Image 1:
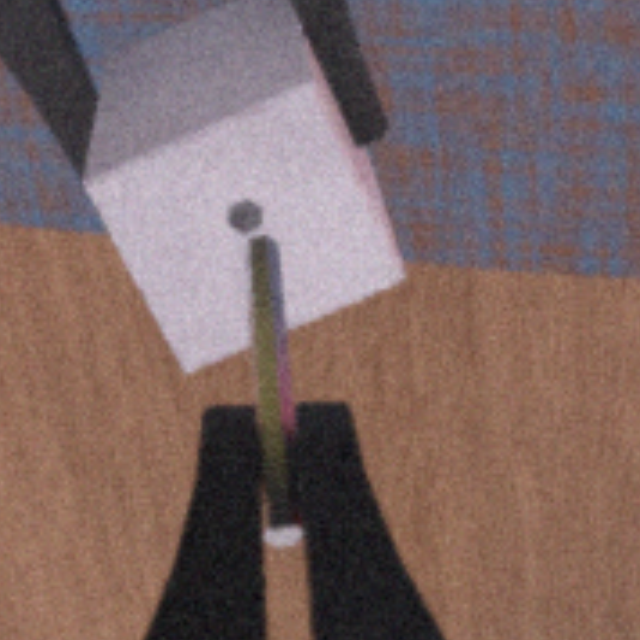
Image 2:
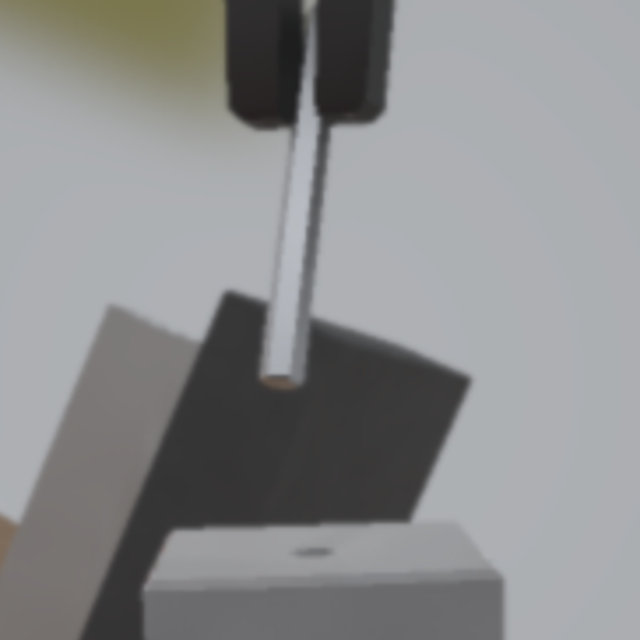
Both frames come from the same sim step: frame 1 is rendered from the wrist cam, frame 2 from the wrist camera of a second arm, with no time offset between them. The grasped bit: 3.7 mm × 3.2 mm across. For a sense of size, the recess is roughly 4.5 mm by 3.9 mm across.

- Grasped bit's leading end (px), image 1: [261, 245]
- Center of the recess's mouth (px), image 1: [245, 216]
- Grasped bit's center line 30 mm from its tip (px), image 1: [279, 481]
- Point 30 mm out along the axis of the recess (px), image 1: [256, 337]
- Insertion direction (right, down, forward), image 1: [-0.04, -0.25, 0.97]
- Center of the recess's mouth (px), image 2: [312, 552]
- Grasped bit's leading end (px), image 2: [281, 383]
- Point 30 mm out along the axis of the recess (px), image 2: [301, 201]
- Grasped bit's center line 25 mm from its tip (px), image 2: [312, 117]
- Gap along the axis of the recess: 14.7 mm
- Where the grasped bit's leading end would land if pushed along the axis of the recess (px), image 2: [286, 557]
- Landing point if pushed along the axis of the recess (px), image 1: [255, 193]

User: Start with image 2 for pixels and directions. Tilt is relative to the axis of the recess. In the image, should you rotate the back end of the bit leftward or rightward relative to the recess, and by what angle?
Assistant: Leftward, 8°

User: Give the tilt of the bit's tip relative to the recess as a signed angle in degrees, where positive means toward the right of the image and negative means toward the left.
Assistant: -8°

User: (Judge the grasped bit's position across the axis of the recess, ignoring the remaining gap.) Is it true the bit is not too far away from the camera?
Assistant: Yes

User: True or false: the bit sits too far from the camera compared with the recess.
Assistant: False

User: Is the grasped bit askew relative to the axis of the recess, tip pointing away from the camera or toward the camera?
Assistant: Toward

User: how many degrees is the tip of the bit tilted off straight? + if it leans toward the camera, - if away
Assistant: +20°

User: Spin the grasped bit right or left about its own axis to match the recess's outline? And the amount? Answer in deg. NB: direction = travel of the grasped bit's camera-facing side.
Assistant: Hard to tell from this view: probably between 13° left and 15° right. I'd look again from closer, or from another side.

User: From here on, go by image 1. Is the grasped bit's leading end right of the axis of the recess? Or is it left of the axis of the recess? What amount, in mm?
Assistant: Right, 1.4 mm
